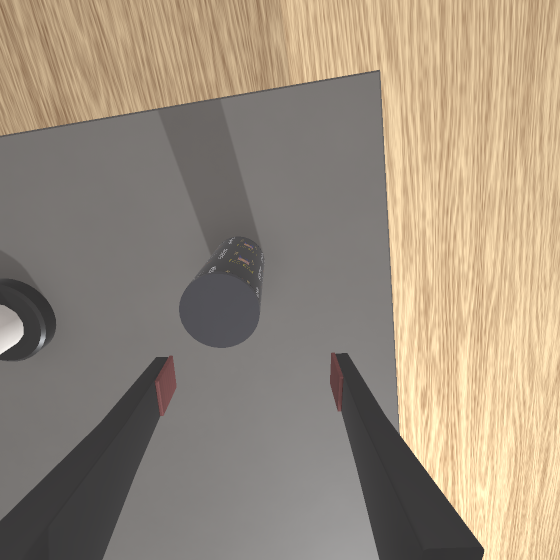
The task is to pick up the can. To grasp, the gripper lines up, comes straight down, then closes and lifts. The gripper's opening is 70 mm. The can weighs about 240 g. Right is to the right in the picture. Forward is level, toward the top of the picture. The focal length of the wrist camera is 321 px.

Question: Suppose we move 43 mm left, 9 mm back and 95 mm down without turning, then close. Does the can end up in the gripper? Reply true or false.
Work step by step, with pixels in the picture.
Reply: Open fingertips: (154, 308) and (249, 306)
Their height above the table: 109 mm
Way in: a finger hits the can at (247, 310).
Answer: false

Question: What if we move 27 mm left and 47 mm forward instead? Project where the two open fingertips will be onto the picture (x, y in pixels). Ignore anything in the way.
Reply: (94, 270) and (269, 267)

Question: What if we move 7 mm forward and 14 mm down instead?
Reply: (182, 341) and (326, 338)

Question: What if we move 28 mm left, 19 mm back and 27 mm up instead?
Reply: (85, 454) and (267, 449)

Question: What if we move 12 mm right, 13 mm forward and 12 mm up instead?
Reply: (193, 360) and (366, 356)

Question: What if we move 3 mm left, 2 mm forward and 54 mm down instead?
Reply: (194, 317) and (309, 315)

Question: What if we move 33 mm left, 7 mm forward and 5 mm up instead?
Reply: (91, 365) and (256, 361)

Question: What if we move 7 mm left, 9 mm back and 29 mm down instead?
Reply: (179, 355) and (308, 352)

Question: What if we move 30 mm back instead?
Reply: (181, 425) and (327, 421)
